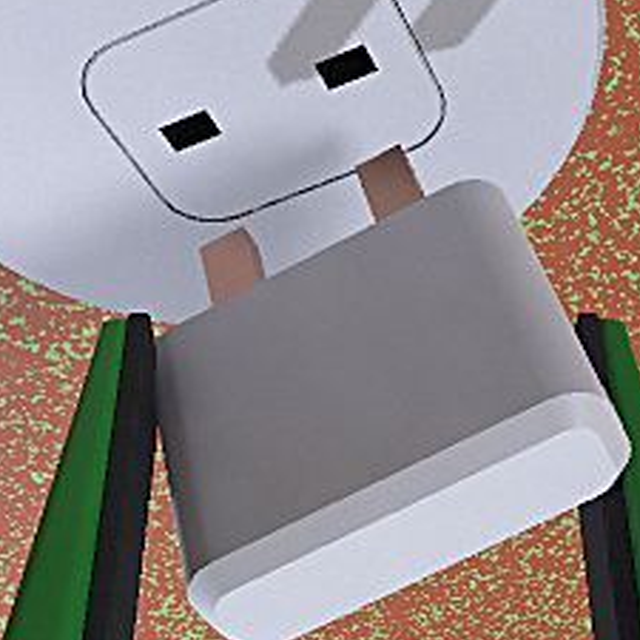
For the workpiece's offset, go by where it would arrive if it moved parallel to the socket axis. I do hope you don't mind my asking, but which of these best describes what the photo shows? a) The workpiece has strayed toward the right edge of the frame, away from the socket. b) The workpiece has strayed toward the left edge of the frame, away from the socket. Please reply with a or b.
a
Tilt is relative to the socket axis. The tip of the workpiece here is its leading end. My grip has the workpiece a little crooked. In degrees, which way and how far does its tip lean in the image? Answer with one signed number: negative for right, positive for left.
9°
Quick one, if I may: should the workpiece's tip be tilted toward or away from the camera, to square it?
Toward
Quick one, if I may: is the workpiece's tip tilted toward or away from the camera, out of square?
Away
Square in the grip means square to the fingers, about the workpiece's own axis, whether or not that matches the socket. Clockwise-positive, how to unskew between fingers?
+25°
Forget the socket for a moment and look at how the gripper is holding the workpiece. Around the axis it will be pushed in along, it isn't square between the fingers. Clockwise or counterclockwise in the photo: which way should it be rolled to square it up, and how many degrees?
clockwise, 25 degrees
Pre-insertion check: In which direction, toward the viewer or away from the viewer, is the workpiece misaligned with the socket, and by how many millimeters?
Away from the viewer, 8 mm
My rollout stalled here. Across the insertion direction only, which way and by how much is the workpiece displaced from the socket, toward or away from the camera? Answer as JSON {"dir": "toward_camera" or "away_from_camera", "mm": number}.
{"dir": "away_from_camera", "mm": 8}
